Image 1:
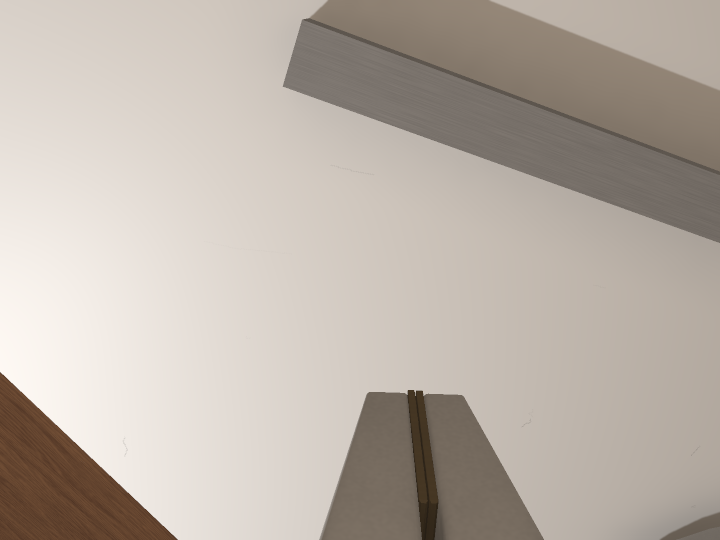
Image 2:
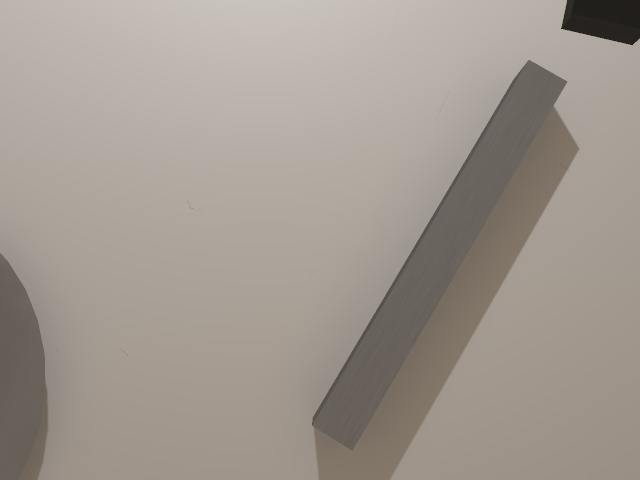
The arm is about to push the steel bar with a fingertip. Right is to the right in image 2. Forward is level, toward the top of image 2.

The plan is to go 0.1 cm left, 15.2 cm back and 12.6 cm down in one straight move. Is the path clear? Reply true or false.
true
